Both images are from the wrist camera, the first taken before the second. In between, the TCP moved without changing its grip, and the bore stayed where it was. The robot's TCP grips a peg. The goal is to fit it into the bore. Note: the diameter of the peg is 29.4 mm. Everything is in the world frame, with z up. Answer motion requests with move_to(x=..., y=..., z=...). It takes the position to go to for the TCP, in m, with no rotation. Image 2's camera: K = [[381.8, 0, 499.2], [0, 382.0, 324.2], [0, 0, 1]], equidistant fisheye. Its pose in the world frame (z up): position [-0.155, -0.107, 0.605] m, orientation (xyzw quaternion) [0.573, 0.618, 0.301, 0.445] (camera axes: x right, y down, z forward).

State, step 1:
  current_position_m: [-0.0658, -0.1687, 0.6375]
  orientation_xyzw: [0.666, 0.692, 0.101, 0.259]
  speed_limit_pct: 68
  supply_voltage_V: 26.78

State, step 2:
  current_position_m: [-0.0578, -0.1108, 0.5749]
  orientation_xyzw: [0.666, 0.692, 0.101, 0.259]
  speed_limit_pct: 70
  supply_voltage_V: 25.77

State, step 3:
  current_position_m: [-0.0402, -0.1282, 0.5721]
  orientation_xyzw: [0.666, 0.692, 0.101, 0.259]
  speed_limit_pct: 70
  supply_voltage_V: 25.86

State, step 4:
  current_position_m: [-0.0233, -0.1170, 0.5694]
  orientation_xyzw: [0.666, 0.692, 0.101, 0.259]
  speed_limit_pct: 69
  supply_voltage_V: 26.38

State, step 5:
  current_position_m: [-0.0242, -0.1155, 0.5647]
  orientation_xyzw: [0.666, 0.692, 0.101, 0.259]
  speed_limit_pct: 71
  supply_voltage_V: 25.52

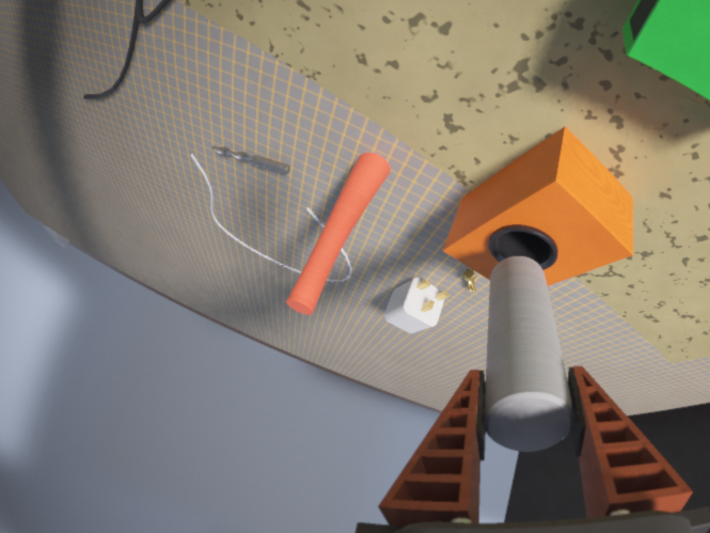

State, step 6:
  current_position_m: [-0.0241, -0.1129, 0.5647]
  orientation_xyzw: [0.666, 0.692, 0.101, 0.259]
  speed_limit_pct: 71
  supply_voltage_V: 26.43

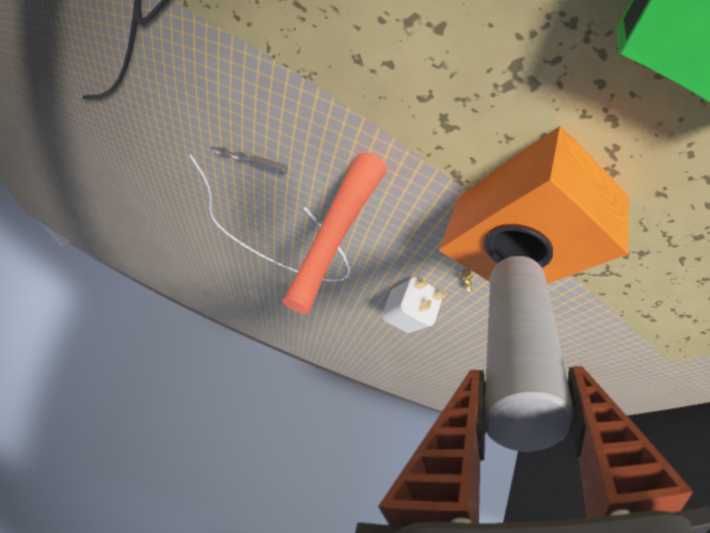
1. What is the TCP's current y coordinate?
-0.1129 m
